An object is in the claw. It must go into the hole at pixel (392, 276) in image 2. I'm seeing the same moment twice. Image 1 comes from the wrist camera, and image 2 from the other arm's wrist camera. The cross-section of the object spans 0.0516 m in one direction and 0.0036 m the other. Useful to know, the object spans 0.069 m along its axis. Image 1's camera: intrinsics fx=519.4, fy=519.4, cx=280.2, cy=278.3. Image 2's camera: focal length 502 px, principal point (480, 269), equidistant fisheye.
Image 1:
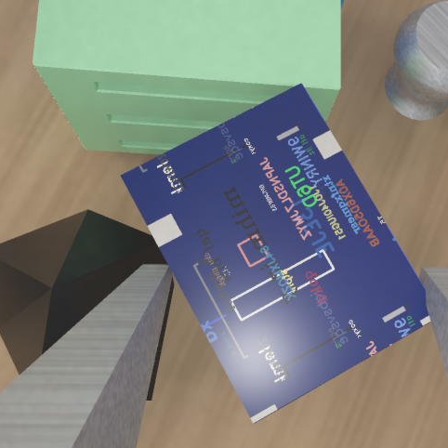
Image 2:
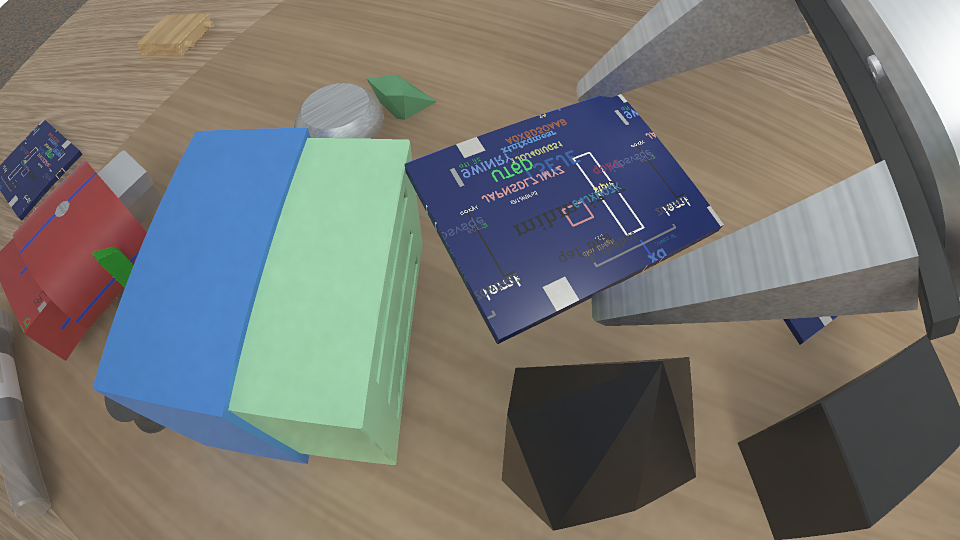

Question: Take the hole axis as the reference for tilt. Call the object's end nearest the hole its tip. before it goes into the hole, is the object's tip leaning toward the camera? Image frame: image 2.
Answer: yes
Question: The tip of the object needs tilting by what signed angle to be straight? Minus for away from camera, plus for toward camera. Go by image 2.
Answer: -15°
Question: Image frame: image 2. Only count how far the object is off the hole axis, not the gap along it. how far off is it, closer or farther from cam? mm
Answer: closer, 2.7 mm
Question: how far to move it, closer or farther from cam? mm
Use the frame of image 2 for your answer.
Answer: farther, 2.7 mm
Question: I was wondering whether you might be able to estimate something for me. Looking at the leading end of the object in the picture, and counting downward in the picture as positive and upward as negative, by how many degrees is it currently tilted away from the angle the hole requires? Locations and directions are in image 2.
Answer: +26°
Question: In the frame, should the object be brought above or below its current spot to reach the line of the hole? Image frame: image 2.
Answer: Below
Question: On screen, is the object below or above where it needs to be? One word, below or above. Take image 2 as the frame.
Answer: above
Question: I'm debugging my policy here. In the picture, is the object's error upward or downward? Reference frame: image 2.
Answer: Upward
